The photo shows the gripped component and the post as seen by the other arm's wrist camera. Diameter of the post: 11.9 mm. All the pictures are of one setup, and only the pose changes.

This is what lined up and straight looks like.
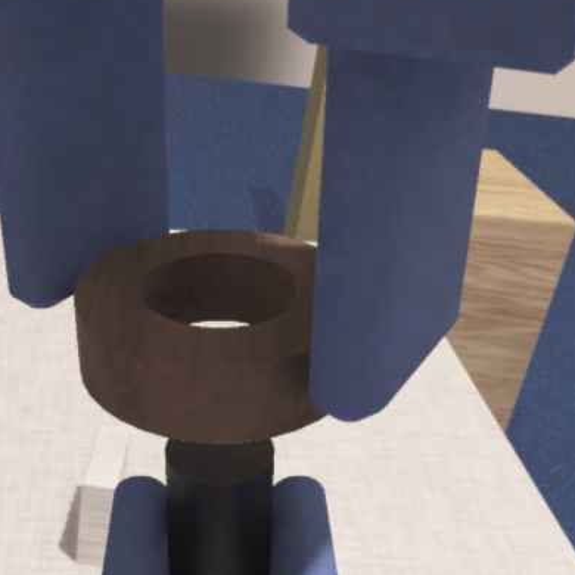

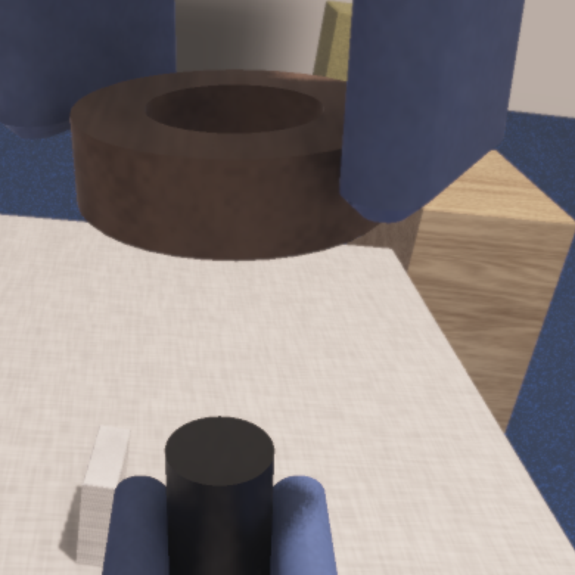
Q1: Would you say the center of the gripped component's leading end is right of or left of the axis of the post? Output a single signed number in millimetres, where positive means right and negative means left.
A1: 1.3
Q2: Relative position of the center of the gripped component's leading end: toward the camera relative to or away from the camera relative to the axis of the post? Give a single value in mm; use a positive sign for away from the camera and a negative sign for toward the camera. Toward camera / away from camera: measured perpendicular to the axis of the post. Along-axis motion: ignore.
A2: -1.1
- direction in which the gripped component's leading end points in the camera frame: [0.01, 0.90, 0.44]
